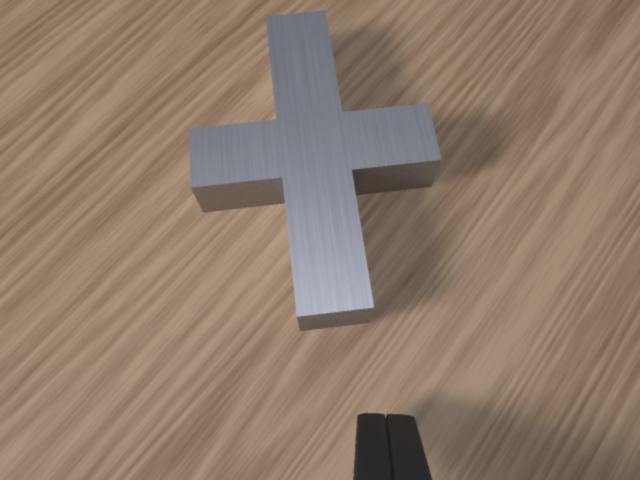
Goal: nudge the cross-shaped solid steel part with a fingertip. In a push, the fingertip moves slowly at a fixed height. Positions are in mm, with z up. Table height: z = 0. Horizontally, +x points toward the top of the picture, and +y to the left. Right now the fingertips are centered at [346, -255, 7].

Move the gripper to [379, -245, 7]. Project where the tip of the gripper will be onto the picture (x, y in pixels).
[334, 275]

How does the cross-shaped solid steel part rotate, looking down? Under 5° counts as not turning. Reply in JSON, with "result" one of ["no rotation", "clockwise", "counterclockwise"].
{"result": "no rotation"}
